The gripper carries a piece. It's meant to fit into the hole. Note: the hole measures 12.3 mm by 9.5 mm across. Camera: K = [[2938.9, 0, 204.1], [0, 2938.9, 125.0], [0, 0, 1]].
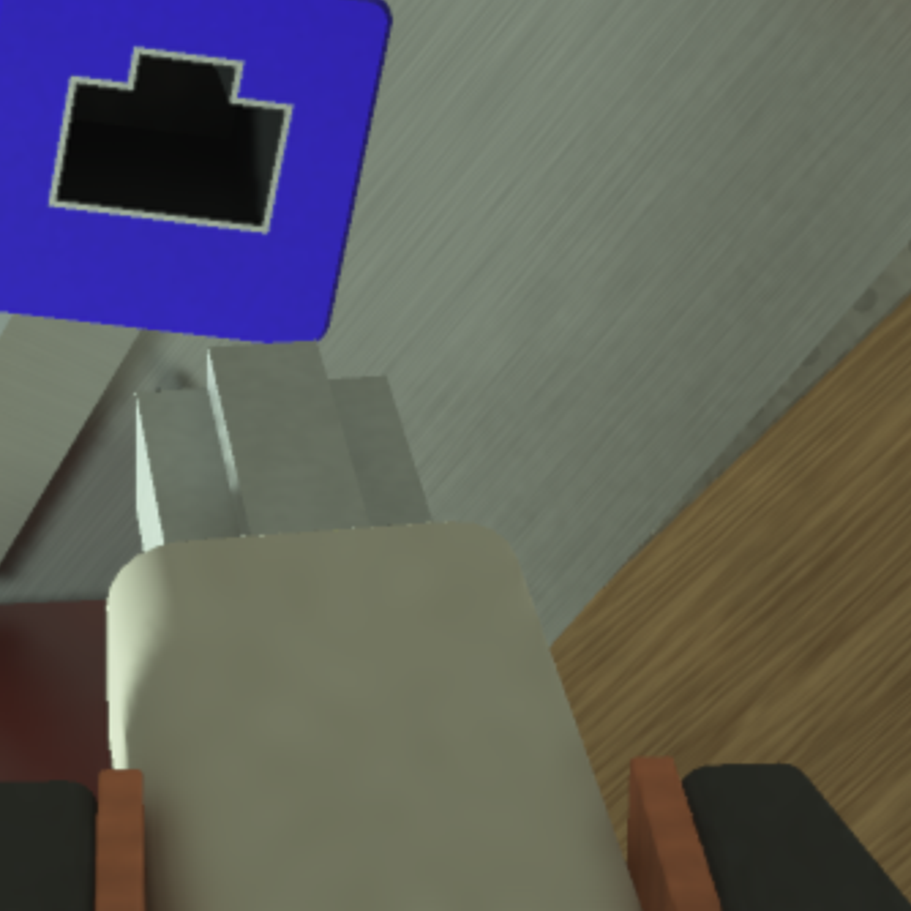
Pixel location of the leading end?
[259, 439]

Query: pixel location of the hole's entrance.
[170, 155]

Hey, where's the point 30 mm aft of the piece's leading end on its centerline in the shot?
[372, 899]

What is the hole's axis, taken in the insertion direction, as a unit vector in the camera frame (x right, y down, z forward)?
[-0.12, -0.33, 0.94]

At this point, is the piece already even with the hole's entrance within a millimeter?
No

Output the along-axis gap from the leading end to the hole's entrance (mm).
35.5 mm

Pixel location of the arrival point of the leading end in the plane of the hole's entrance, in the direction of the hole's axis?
[175, 173]

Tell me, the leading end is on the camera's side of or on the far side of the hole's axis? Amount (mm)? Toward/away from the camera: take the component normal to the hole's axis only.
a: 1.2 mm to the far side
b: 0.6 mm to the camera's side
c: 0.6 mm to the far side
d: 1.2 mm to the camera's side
a

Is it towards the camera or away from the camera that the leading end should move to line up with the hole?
Towards

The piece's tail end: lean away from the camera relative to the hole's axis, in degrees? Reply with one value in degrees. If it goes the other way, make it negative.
9

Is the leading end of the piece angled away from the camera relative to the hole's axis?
No

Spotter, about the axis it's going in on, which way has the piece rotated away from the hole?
Counterclockwise

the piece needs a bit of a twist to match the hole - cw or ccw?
cw
